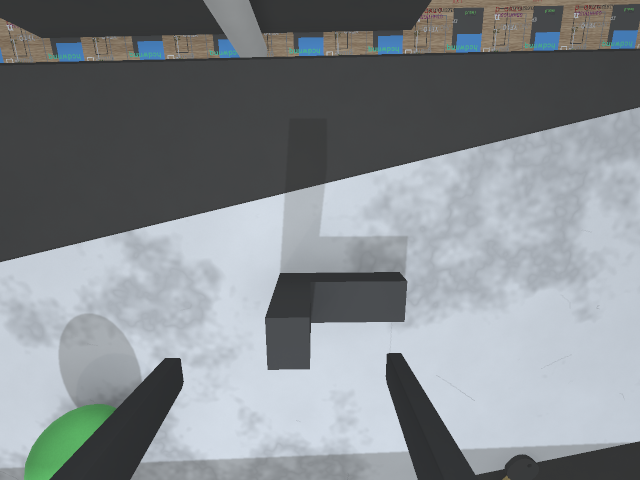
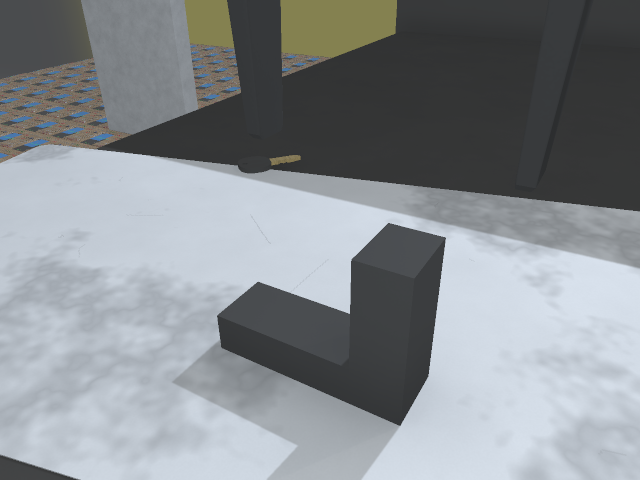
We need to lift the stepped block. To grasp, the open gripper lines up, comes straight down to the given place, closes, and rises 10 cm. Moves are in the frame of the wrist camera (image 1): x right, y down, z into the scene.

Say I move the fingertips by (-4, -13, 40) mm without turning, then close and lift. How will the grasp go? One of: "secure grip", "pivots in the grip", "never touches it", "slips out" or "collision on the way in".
secure grip

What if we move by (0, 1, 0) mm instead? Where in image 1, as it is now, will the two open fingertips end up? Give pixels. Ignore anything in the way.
(182, 372) and (386, 368)

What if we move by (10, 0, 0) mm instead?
(210, 370) and (413, 365)

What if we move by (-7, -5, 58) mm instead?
(218, 316) and (350, 313)

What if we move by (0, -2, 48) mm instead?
(224, 325) and (365, 322)

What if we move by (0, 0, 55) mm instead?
(228, 326) and (363, 323)

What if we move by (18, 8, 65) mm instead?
(264, 335) and (391, 332)

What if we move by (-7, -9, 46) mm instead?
(209, 313) and (352, 310)
